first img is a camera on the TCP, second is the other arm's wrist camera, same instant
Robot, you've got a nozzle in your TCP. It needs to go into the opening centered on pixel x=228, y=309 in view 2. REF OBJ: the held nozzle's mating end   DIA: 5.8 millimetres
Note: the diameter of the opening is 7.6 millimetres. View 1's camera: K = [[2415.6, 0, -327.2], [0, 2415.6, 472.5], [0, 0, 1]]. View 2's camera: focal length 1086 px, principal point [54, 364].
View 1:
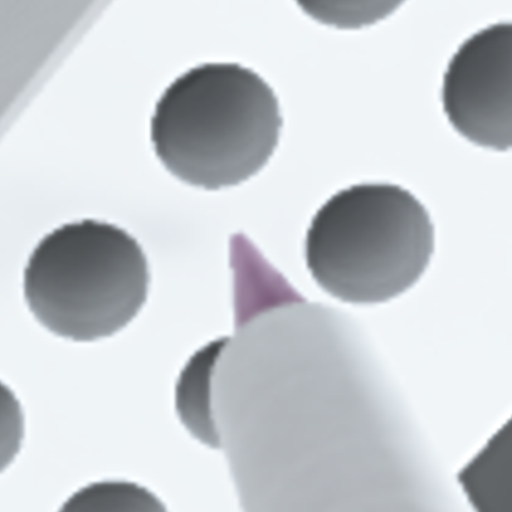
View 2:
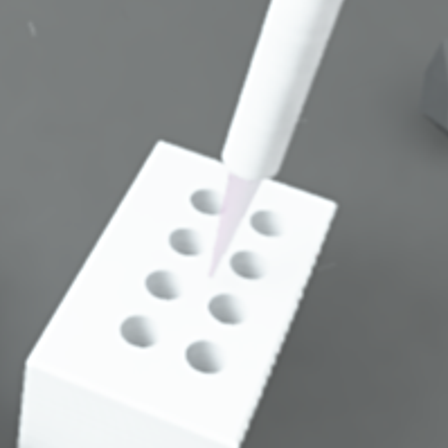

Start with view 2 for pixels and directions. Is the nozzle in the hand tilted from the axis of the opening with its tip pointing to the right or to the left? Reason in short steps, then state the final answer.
Tip at [210, 276]
50 mm back along its center line: [295, 33]
If it were straight, that would be at [280, 33]
The difference has a component of 14.4 px to the right
At about 7.25 px/mm, that's 14.4 / 7.25 = 2.0 mm
Its tail end leans asin(2.0 / 50) = 2° that way, so its tip points to the left
Answer: Left
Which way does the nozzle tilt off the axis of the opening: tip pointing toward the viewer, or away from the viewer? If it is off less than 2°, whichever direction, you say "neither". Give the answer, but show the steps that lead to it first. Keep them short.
Tip at [210, 276]
50 mm back along its center line: [295, 33]
If it were straight, that would be at [280, 33]
The difference has a component of 4.9 px away from the viewer
At about 4.2 px/mm, that's 4.9 / 4.2 = 1.2 mm
Its tail end leans asin(1.2 / 50) = 1° that way, so its tip points toward the viewer
Answer: neither
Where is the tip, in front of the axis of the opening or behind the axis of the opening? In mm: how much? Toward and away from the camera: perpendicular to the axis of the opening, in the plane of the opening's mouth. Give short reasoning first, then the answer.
View 2: tip at [210, 276], opening at [228, 309]
View 1: tip at [238, 241], opening at [216, 126]
Let g be the gap along the axis, d the offset away from view 2's camera, and s the offset to the right in view 2
s ≈ -4.6 mm
In view 2 it looks 4.6 mm out along the axis: 0.68 g + 0.74 d + 0.01 s = 4.6
In view 1 it looks -2.6 mm across the axis (right is positive): -0.92 d - 0.4 s = -2.6
Solving: g = 1.6 mm, d = 4.8 mm
Answer: Behind, 4.8 mm
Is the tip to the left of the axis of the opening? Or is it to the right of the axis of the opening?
Left
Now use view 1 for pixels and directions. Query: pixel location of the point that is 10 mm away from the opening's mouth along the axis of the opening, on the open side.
[244, 167]
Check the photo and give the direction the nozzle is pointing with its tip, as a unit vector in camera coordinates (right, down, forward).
[0.10, -0.36, 0.93]
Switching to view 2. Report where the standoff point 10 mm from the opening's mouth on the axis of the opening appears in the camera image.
[241, 269]
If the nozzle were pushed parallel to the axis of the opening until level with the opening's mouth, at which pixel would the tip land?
[208, 282]
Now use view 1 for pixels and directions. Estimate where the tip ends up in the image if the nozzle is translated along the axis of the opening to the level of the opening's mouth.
[234, 234]
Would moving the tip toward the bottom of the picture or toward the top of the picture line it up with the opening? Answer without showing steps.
Up
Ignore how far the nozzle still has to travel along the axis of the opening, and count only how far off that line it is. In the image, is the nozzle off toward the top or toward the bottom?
Bottom
